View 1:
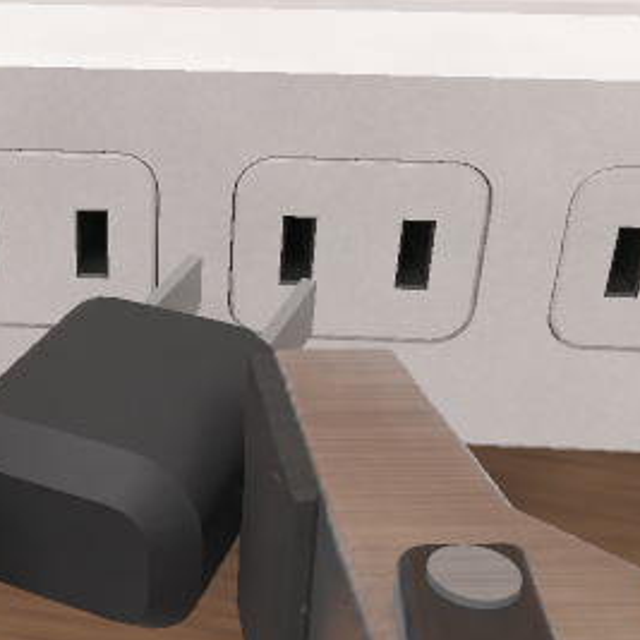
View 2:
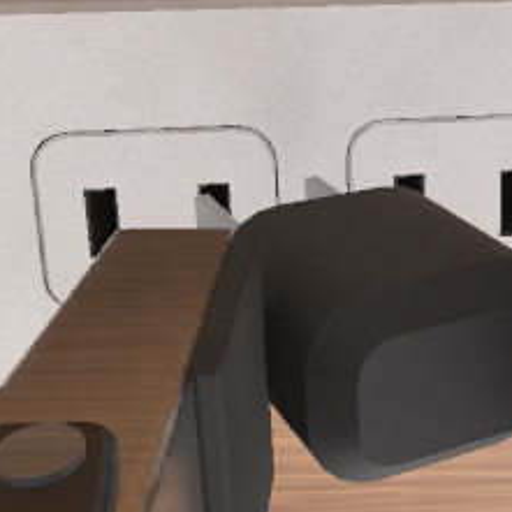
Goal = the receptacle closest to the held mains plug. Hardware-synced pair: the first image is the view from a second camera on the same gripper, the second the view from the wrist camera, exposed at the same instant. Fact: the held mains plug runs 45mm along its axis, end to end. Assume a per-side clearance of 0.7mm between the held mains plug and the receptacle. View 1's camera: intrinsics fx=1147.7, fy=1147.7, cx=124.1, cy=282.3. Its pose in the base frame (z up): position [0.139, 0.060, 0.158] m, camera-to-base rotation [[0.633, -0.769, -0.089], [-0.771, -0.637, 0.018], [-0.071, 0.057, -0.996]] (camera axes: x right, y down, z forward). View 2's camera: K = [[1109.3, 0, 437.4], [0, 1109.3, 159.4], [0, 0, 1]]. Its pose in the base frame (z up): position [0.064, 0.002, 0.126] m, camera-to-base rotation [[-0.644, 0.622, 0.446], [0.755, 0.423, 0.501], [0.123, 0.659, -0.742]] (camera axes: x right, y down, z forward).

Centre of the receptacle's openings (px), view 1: (356, 253)
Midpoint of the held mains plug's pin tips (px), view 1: (251, 292)
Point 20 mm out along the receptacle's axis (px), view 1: (377, 346)
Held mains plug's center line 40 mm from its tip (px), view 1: (76, 505)
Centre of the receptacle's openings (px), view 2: (159, 220)
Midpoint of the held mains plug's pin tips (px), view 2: (257, 211)
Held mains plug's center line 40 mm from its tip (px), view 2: (428, 358)
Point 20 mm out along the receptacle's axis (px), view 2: (138, 291)
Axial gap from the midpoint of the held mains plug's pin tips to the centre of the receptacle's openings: 5 mm
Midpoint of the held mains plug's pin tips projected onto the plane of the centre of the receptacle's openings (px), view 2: (258, 195)
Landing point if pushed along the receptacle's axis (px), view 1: (250, 269)

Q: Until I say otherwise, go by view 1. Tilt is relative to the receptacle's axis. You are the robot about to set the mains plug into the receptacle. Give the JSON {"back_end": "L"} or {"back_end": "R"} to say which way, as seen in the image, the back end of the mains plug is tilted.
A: {"back_end": "L"}

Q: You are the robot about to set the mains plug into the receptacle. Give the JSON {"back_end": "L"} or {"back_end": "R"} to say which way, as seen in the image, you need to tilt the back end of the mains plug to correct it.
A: {"back_end": "R"}

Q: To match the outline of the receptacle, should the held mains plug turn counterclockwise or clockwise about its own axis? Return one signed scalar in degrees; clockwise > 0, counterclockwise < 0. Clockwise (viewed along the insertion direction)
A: 0

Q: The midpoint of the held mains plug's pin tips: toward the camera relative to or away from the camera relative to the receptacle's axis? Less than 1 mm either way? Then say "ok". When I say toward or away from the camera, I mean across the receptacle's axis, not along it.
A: ok

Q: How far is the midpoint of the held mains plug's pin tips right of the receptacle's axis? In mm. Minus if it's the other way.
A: -12

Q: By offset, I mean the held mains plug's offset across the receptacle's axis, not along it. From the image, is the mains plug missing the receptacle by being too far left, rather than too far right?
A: Yes

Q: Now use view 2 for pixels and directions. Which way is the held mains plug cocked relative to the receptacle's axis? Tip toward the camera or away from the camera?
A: Away

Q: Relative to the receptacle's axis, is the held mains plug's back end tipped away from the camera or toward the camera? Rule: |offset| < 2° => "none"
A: Toward
